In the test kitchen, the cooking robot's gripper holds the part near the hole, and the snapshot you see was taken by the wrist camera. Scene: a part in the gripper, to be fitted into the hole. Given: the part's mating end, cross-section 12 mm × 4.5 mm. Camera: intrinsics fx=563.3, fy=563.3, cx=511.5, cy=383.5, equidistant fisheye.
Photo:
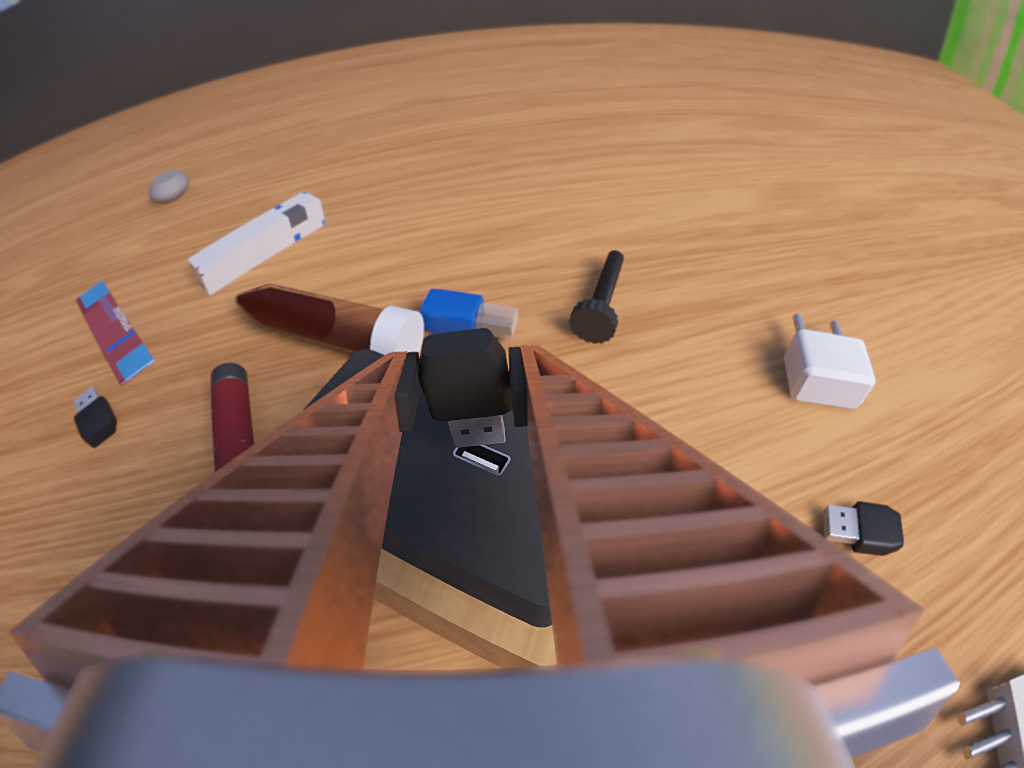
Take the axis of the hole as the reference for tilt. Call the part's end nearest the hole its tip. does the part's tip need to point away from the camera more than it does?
yes

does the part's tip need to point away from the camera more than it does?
yes

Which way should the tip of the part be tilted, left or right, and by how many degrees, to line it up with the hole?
Left, 5.6 degrees

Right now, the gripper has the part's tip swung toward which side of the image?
Right

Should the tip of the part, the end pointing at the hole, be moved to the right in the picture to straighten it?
No

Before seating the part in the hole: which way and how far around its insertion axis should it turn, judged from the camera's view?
clockwise 30.5°

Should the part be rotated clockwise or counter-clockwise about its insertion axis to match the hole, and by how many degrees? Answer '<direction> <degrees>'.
clockwise 30.5
